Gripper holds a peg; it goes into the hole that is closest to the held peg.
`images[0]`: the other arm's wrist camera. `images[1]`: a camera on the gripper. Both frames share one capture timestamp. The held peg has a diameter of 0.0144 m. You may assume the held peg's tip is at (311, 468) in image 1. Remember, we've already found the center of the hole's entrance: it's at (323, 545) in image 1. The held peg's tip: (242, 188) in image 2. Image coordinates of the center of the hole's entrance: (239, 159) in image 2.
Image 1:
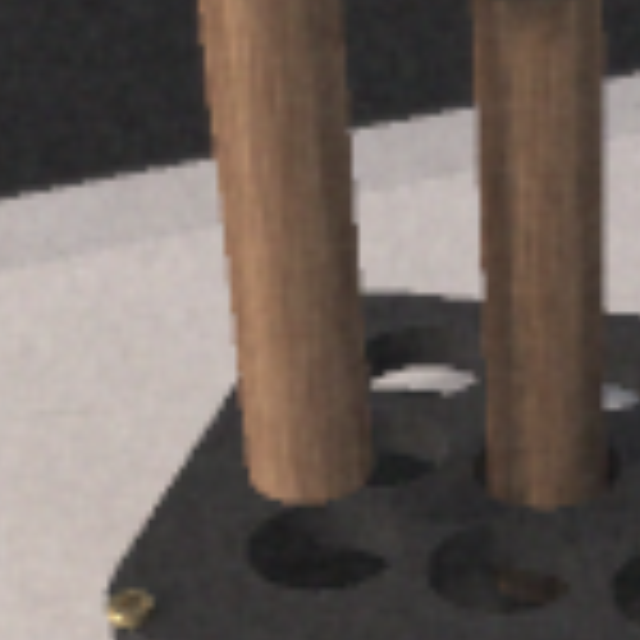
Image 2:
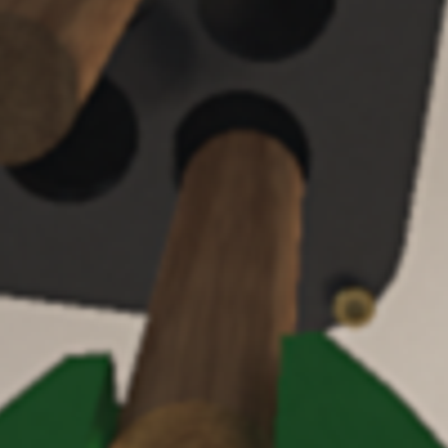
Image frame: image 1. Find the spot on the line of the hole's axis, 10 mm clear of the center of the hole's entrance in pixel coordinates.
(317, 474)
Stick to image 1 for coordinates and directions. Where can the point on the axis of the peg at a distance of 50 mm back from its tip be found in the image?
(275, 63)
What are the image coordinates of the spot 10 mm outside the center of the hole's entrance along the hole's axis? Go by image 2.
(235, 182)
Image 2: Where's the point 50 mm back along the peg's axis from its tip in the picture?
(217, 346)
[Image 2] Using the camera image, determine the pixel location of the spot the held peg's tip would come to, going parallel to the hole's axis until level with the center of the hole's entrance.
(247, 162)
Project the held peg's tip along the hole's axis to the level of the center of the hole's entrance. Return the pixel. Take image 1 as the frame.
(318, 549)
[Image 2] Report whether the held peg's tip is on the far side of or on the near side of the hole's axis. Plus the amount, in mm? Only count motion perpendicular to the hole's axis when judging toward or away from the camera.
far side, 0.2 mm
